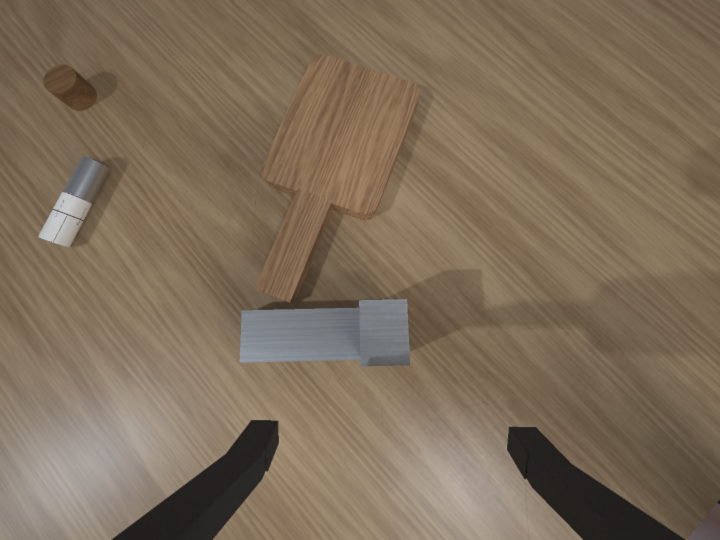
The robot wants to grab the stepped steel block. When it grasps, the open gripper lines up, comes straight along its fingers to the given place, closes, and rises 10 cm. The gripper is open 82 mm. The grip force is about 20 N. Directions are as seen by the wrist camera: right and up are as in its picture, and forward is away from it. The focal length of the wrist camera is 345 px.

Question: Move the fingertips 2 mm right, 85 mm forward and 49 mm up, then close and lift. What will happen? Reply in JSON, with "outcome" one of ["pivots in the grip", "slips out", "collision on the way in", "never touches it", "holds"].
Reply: {"outcome": "slips out"}

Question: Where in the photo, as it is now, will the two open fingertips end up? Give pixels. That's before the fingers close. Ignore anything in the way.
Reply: (314, 285) and (450, 288)

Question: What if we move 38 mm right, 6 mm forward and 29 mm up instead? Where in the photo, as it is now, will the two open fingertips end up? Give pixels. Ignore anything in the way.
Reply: (382, 347) and (602, 351)

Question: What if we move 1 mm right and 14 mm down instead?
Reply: (280, 471) and (509, 478)

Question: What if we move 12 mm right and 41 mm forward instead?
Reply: (324, 391) and (496, 396)

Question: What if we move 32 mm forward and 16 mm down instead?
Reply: (295, 433) and (476, 438)
